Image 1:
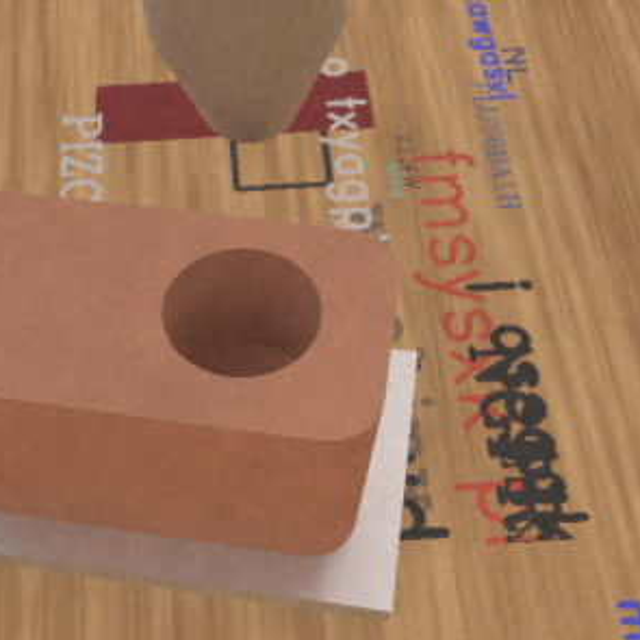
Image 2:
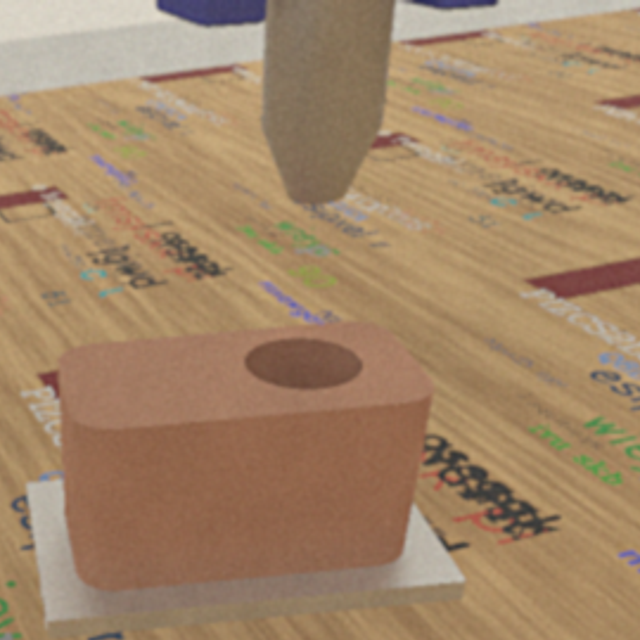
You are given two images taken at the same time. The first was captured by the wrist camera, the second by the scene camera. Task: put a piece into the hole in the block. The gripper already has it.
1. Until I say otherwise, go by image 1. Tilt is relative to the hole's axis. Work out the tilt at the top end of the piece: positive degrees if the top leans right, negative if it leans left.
-2.6°
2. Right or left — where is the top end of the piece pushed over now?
It is pushed over to the left.
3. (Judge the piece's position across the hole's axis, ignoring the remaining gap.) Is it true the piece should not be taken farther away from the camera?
Yes
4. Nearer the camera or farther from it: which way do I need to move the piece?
Nearer the camera.
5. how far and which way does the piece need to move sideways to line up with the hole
0.9 mm left
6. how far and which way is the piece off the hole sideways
0.9 mm right
